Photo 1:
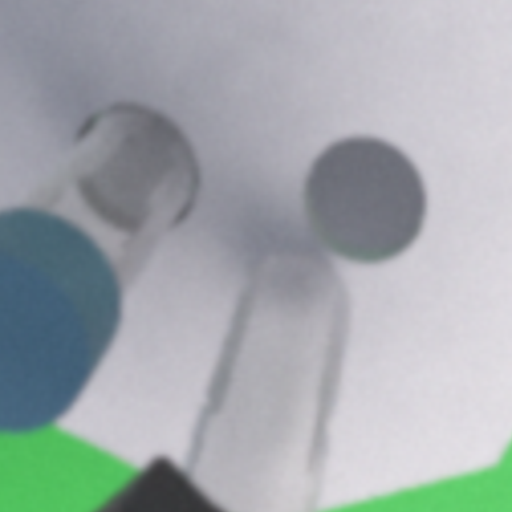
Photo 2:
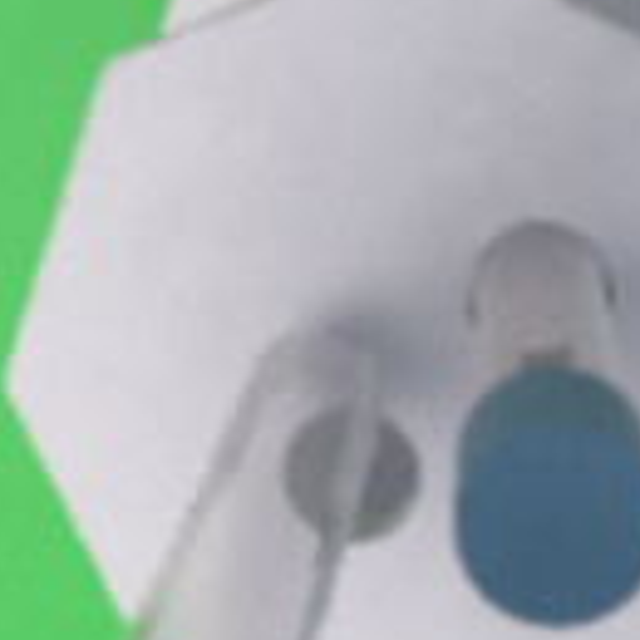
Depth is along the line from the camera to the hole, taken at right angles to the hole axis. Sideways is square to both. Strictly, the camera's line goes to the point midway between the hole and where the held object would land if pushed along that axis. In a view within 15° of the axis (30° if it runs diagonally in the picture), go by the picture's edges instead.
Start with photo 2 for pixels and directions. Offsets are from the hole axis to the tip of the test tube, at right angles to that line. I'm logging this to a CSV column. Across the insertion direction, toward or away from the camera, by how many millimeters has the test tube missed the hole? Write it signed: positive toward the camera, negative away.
8

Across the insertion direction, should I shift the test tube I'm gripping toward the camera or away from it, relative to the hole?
I should shift it away from the camera.

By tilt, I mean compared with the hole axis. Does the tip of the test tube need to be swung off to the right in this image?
No.

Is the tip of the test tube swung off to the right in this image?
Yes.

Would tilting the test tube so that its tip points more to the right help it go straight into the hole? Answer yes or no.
no

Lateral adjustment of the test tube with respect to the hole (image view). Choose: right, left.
Right

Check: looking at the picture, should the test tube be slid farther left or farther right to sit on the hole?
Farther right
